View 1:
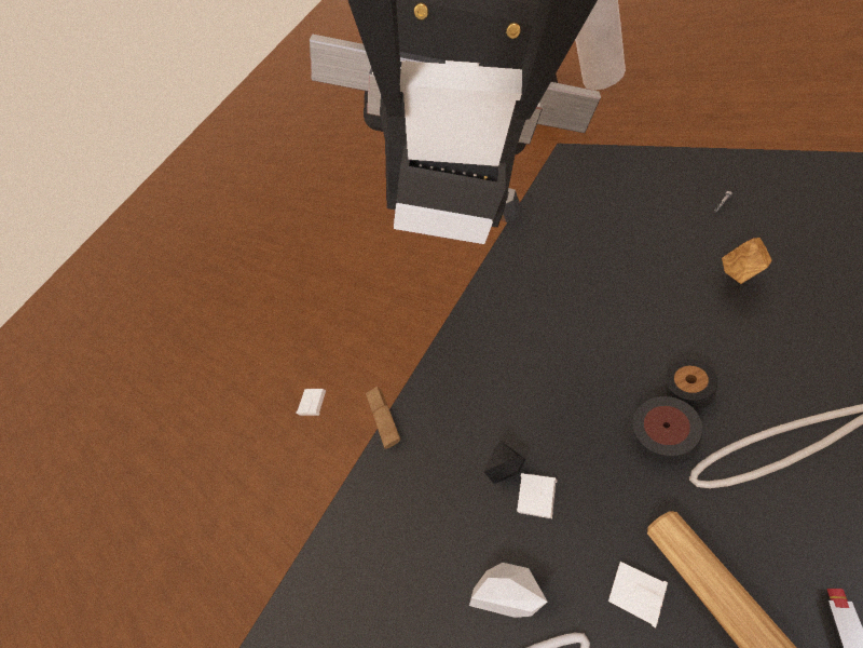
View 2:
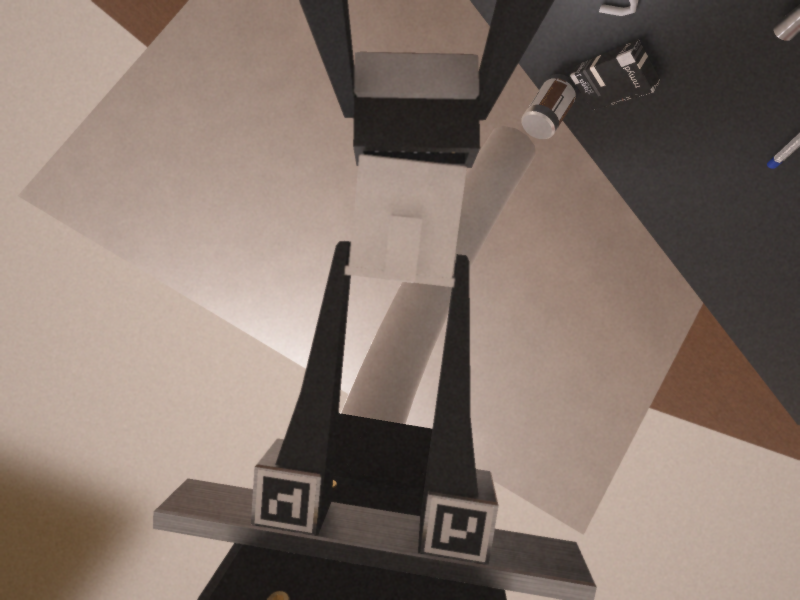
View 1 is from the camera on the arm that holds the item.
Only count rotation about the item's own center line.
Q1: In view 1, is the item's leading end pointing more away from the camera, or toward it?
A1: away
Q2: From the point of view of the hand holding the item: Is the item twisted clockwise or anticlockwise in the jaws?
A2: clockwise
